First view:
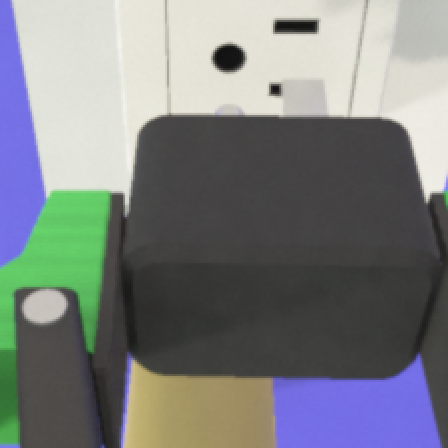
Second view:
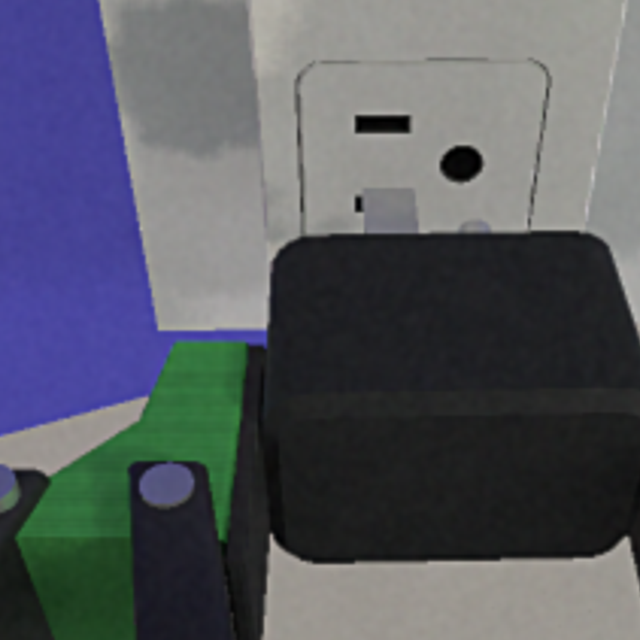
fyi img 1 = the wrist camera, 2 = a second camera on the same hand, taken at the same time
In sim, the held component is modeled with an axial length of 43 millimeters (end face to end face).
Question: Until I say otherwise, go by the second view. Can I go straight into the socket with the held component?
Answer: Yes. It's lined up and straight, so push it straight in.
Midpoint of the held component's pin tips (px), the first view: [266, 114]
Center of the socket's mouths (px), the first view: [263, 58]
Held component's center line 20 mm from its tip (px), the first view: [270, 198]
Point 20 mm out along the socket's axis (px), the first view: [266, 129]
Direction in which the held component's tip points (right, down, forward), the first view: [0.03, -0.71, 0.71]
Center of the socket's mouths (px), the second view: [419, 165]
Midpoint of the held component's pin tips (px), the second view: [427, 233]
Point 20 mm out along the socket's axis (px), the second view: [429, 252]
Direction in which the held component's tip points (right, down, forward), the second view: [-0.03, -0.71, 0.71]
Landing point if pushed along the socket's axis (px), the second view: [418, 165]
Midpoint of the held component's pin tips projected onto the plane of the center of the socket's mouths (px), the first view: [263, 58]
